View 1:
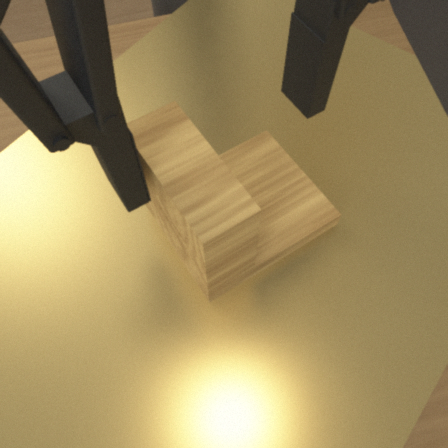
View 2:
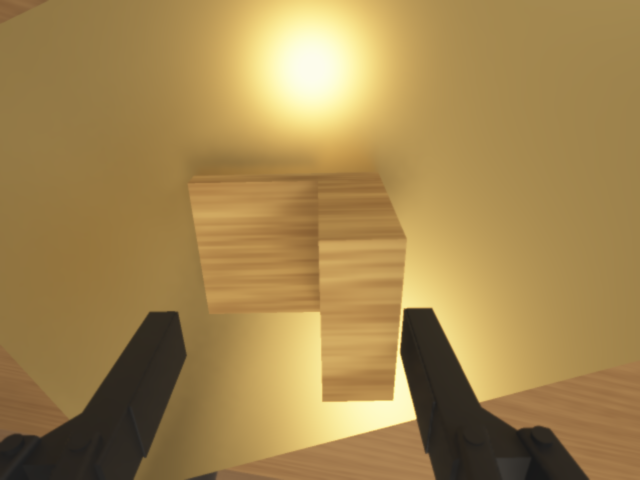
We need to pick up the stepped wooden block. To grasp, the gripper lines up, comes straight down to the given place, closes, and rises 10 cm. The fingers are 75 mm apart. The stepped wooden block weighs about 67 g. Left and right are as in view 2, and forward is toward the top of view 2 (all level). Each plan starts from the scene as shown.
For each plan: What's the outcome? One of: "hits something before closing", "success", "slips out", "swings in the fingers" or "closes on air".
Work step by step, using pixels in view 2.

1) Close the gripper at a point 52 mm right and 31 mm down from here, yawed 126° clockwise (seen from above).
Open fingertips: (367, 342) and (489, 214)
Their height above the table: 15 mm
Way in: clear.
The fingers overlap it by 45 mm from their tips.
They meet a corner or a slope.
That's too steep for friction to hold.
Answer: slips out

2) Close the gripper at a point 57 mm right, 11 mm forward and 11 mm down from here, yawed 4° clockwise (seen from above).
Open fingertips: (348, 282) and (557, 293)
Their height above the table: 35 mm
Way in: a finger hits the stepped wooden block at (351, 350).
Answer: hits something before closing

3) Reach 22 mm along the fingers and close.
Open fingertips: (198, 297) and (391, 294)
Their height above the table: 23 mm
Way in: clear.
The fingers overlap it by 36 mm from their tips.
Width at the pads: 24 mm
Once gripped, the pads press on it head-on.
Weight: about 67 g
Center of mass: (327, 268), 16 mm horizontally from the middle of where it's gripped
The pads can hold that.
Answer: success

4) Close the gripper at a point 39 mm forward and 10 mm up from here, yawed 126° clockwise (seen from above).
Open fingertips: (220, 332) and (367, 133)
Their height above the table: 55 mm
Way in: clear.
The fingers overlap it by 4 mm from their tips.
They meet a corner or a slope.
That's too steep for friction to hold.
Answer: slips out

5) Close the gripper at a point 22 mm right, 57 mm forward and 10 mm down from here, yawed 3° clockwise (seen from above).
Open fingertips: (237, 155) and (484, 165)
Their height above the table: 35 mm
Way in: clear.
Between the pads: nothing. They close 5 mm to the side of it.
Answer: closes on air
